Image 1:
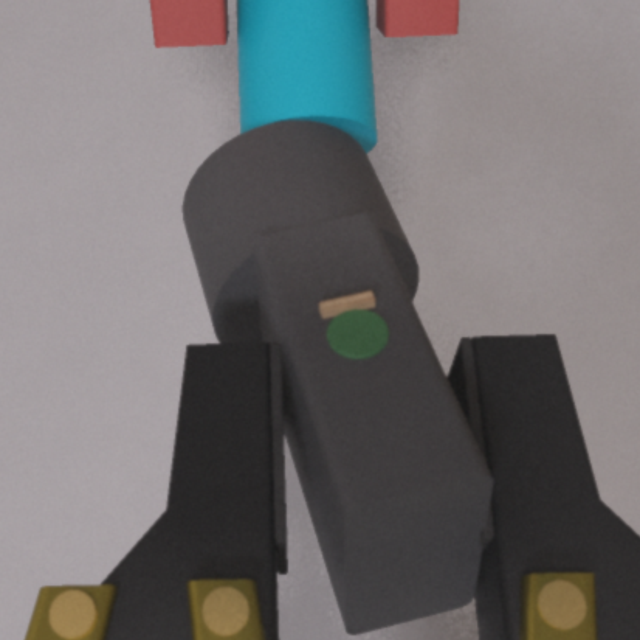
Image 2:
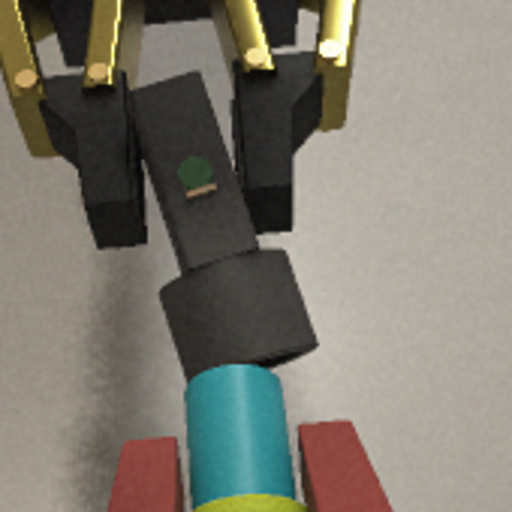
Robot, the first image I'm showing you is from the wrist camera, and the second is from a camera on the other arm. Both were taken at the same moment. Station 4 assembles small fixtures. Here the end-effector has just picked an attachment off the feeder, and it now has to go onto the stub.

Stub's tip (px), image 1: [308, 144]
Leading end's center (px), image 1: [277, 196]
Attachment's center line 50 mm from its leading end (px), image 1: [392, 502]
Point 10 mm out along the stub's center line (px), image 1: [312, 212]
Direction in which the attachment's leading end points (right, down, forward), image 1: [-0.22, -0.70, 0.68]
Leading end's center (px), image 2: [254, 368]
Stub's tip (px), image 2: [233, 391]
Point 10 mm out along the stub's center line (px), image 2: [229, 349]
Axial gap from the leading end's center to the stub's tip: 7 mm
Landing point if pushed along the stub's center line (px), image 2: [257, 396]
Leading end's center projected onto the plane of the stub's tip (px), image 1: [275, 152]
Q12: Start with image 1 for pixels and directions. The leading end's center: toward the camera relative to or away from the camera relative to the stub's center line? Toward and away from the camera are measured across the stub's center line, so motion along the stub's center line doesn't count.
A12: Away
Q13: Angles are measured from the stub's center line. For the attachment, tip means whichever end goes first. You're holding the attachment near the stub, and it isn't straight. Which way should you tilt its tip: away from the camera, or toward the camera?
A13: toward
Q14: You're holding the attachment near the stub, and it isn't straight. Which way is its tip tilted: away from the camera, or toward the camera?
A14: away
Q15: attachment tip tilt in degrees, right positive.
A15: -13.2
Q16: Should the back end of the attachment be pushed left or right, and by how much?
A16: Left, 13.2°
